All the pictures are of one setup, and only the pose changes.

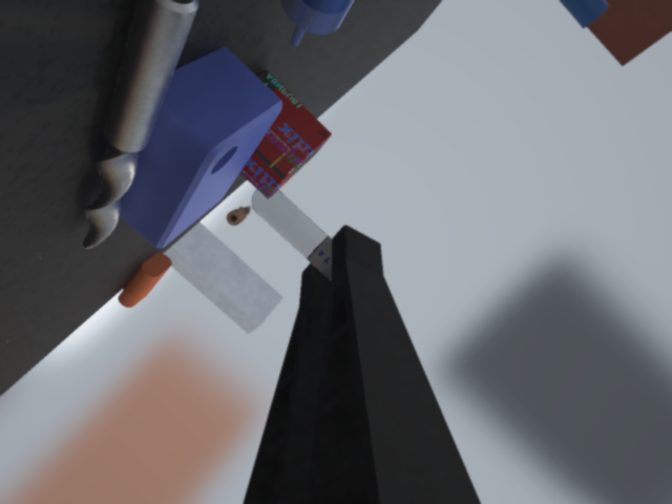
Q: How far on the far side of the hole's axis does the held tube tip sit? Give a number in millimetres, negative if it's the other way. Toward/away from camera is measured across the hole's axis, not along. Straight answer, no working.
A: 0

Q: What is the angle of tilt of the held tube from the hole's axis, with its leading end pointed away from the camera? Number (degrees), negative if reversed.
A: 0

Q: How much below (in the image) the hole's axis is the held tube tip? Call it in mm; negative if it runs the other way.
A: 0

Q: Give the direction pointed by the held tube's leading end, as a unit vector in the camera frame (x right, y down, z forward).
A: [-0.73, -0.67, -0.11]

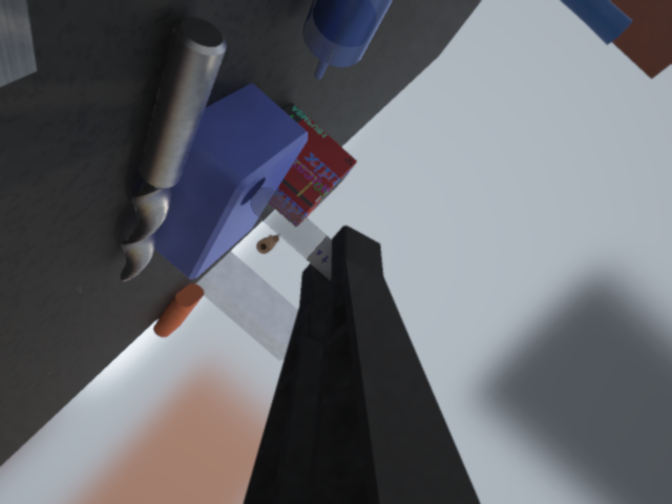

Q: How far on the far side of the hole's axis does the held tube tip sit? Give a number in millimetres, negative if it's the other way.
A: 0

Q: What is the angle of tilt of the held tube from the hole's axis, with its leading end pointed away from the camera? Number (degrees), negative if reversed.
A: 0

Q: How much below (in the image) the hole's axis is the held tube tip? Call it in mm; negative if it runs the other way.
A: 0

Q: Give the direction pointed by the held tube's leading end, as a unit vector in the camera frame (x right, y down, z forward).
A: [-0.75, -0.66, -0.04]

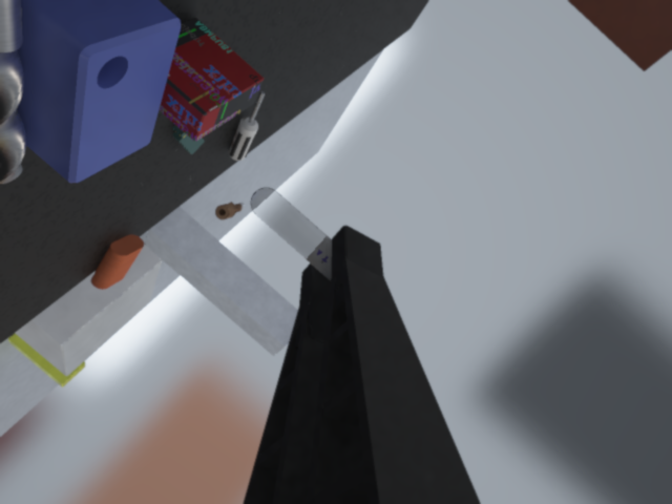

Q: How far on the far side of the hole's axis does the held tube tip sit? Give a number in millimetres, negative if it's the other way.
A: 5

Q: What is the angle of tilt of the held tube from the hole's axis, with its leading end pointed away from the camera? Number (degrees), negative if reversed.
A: 0

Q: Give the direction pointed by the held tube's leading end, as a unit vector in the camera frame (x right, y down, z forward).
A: [-0.75, -0.66, -0.04]

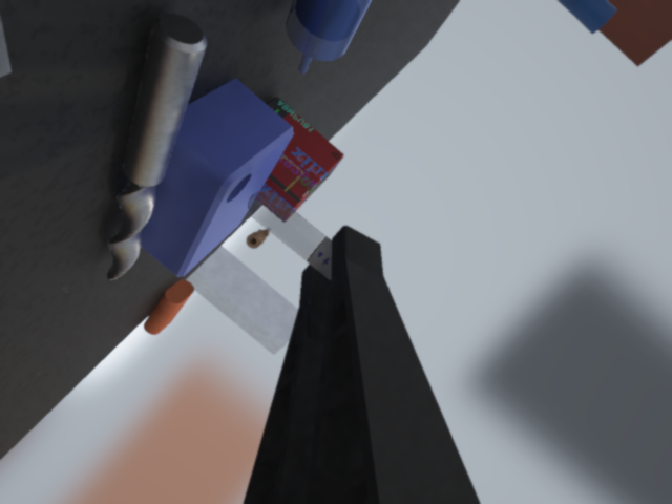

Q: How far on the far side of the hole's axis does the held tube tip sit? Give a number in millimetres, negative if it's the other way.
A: -1

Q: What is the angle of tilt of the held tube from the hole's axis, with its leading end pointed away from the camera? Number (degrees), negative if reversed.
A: -2

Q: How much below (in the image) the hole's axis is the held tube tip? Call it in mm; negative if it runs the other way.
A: -1

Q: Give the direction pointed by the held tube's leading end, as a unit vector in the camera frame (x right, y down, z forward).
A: [-0.77, -0.63, -0.09]

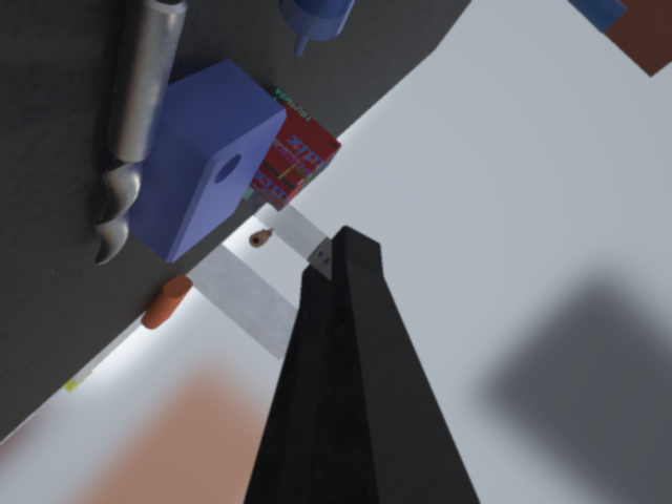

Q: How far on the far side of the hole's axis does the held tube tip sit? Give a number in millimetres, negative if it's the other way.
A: 2

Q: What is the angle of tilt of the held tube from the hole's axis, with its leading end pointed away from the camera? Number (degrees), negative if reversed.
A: -4

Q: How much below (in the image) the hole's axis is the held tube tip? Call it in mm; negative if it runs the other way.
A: 1

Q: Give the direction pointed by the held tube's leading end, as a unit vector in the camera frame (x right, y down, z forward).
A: [-0.76, -0.64, -0.10]

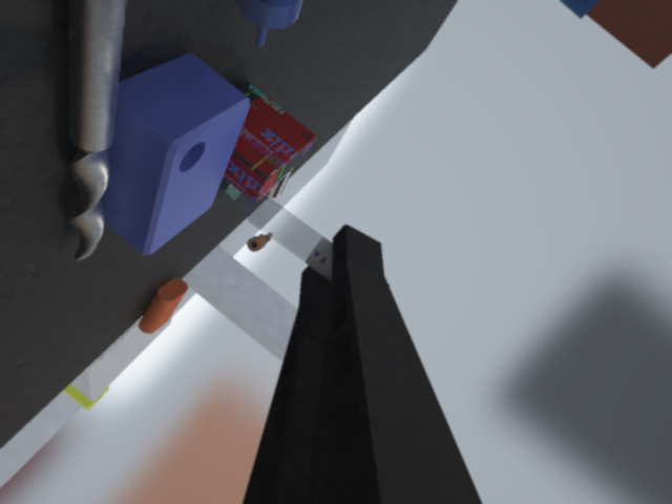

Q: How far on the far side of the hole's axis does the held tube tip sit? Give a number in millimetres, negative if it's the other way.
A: 3

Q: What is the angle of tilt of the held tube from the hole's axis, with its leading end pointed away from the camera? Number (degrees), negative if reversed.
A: 2

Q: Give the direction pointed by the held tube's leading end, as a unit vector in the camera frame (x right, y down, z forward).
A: [-0.81, -0.58, 0.03]
